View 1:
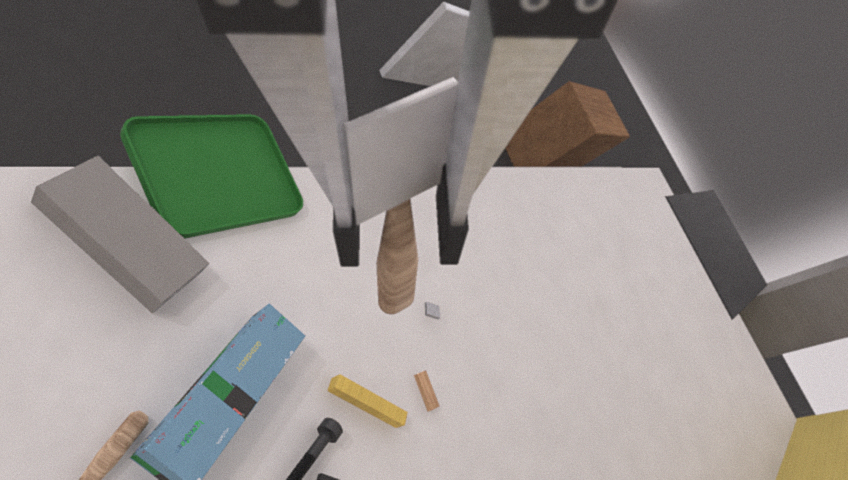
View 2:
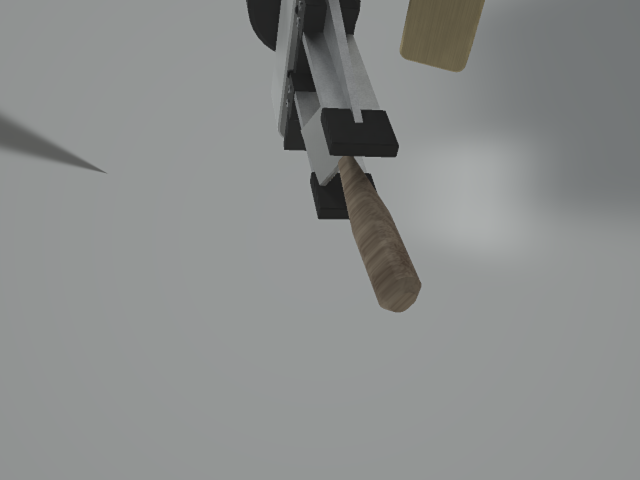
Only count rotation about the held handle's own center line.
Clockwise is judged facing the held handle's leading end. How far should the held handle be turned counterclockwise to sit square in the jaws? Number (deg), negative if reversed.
+30.5
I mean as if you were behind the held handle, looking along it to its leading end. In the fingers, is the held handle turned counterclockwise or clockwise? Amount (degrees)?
30.5° counterclockwise
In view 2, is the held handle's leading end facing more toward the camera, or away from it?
toward
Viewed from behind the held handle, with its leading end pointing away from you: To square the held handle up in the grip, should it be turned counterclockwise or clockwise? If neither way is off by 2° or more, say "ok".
clockwise
